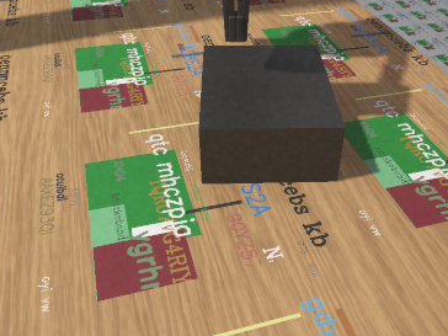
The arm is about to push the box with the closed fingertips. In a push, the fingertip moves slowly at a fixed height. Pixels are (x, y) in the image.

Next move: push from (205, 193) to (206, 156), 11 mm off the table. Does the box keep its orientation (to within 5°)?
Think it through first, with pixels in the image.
In the image, it goes mostly up.
The center of mass is at (265, 107). Projected to the push's height, it's at (264, 117).
The push's line passes left of the center of mass.
Pushing up, left of the center of mass, turns it clockwise.
Answer: No.
